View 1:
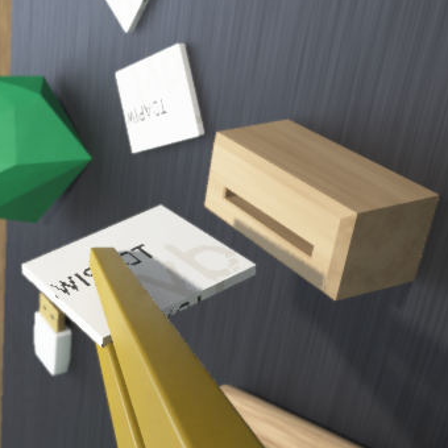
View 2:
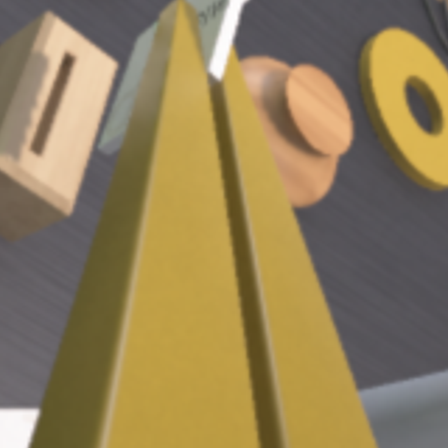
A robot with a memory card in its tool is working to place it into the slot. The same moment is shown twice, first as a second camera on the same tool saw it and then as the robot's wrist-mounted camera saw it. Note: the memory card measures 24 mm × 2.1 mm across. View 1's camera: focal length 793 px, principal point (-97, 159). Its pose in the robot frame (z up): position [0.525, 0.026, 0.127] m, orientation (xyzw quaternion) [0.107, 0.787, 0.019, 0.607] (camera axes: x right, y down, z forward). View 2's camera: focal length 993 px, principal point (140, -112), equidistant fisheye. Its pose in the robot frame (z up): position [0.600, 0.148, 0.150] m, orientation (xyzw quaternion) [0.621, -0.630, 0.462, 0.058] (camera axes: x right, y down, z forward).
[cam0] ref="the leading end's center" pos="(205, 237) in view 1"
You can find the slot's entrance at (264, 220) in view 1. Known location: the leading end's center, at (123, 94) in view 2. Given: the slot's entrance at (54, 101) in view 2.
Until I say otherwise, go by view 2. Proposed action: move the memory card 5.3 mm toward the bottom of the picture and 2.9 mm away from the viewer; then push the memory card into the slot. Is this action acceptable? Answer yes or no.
No. That move goes the wrong way. Swing the memory card's tail end 4° toward the bottom of the picture and 10° away from the viewer, pivoting on its leading end. Shift the memory card 5.3 mm toward the top of the picture and 2.9 mm away from the viewer. Then slide it straight in.
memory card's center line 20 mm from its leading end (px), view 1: (116, 277)
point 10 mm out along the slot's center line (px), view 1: (221, 229)
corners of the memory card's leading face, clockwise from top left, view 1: (161, 204), (256, 264), (256, 274), (161, 213)
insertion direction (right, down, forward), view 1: [0.95, -0.16, 0.26]
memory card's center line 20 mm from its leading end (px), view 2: (188, 45)
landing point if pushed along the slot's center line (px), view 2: (59, 132)
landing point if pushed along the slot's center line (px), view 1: (286, 219)

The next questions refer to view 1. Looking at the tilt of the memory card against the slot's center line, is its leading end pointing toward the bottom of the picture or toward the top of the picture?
up
